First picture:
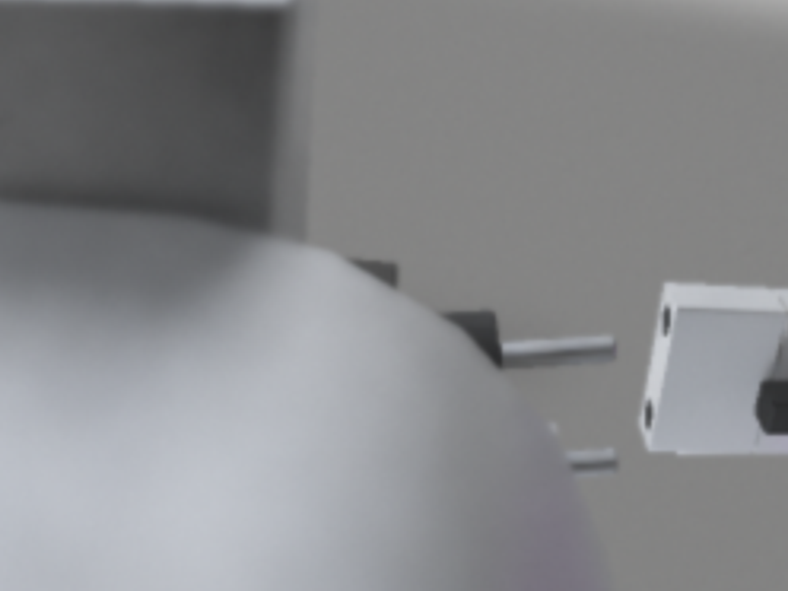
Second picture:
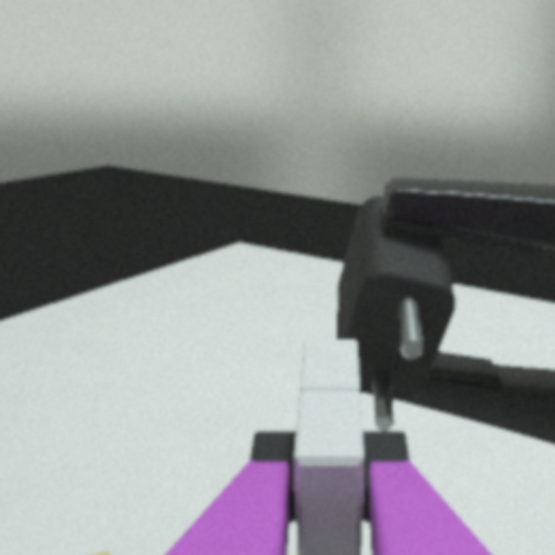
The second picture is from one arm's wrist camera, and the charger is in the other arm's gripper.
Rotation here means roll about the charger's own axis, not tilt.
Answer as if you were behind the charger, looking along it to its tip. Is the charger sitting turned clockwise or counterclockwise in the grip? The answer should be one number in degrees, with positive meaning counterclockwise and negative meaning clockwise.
5.0

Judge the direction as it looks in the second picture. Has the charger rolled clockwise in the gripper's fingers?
yes
